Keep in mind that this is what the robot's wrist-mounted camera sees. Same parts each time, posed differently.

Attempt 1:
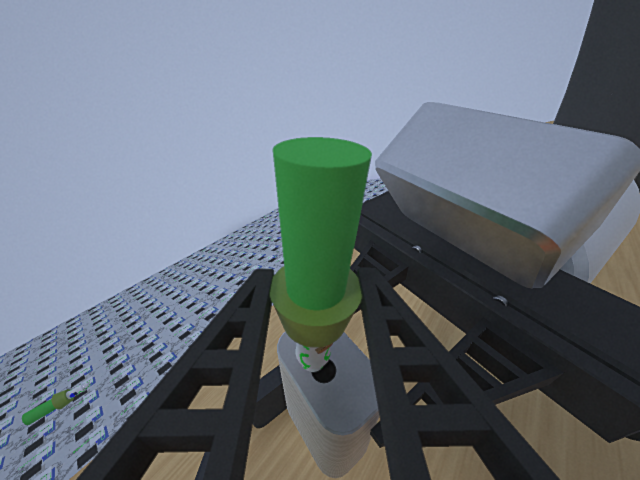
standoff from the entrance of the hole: 0.3 mm

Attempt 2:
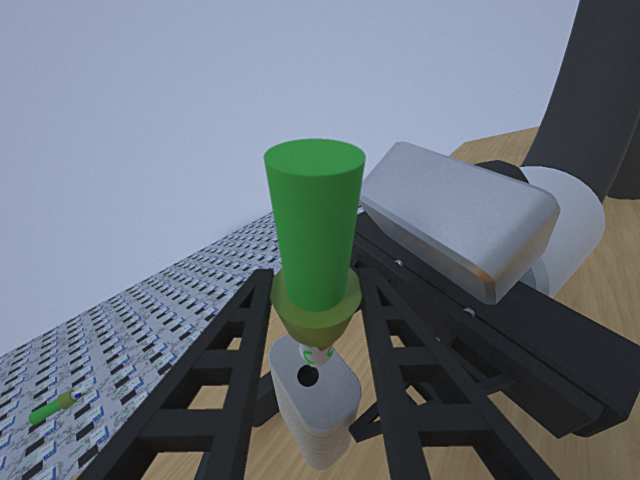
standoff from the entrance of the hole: 11.6 mm

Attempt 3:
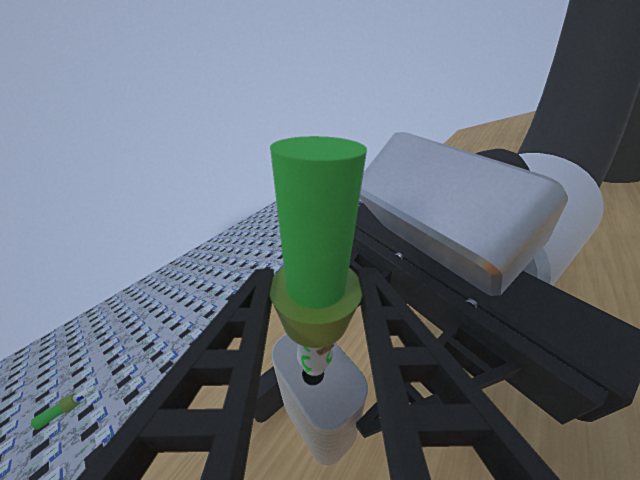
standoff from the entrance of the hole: 10.7 mm

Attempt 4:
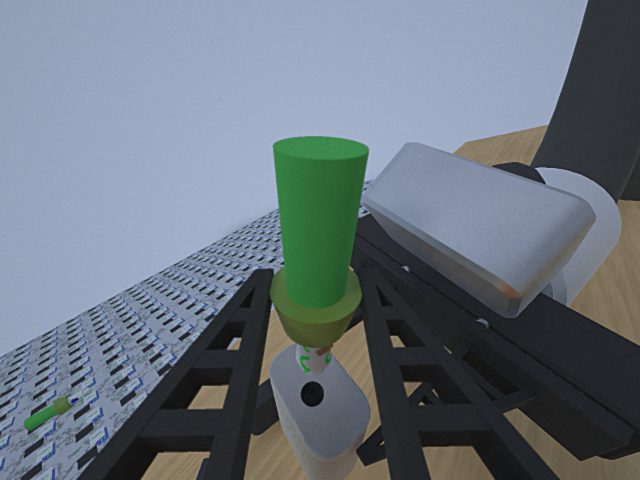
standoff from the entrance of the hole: 10.6 mm

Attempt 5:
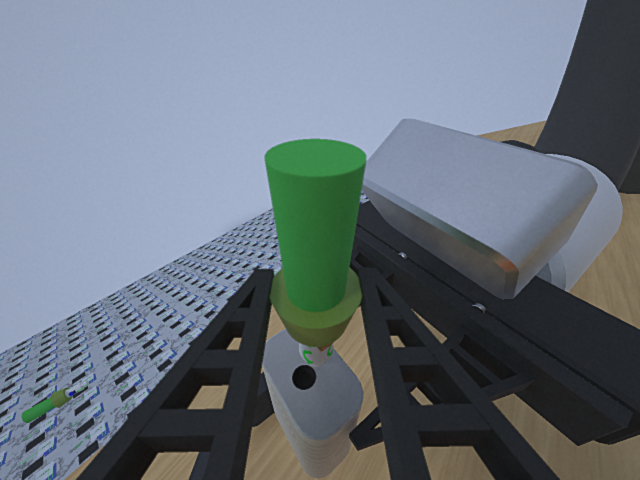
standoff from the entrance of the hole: 4.6 mm
